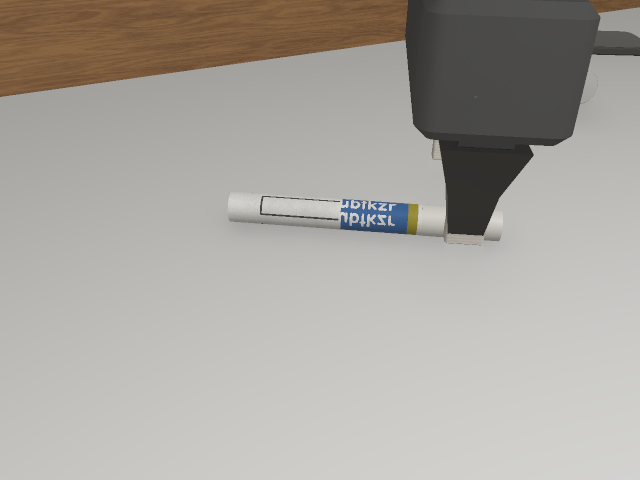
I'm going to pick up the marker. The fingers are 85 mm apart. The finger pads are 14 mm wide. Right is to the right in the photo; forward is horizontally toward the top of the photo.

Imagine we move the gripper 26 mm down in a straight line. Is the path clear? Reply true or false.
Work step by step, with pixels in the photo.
Path of the gripper's tip: (453, 193) to (447, 236)
Height above the table: 20 mm to -6 mm
After 20 mm, a finger hits the table at (474, 273).
Answer: false
